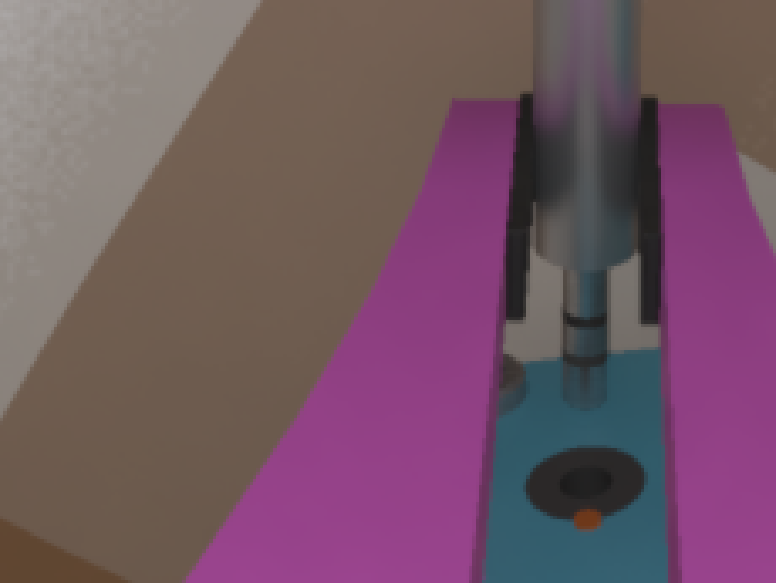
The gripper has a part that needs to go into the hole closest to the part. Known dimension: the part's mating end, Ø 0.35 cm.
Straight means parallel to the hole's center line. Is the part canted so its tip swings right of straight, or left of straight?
Left
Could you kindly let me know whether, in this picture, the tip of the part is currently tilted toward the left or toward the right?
The tip is tilted toward the left.
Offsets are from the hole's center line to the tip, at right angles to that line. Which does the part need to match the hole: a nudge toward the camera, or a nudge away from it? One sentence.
It needs a nudge toward the camera.
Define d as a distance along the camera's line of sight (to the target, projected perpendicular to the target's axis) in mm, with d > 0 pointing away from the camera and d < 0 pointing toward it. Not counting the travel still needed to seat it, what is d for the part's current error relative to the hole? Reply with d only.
10.0
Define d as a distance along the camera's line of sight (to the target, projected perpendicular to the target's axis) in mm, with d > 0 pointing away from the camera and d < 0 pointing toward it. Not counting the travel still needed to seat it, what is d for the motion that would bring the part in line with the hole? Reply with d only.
-10.0
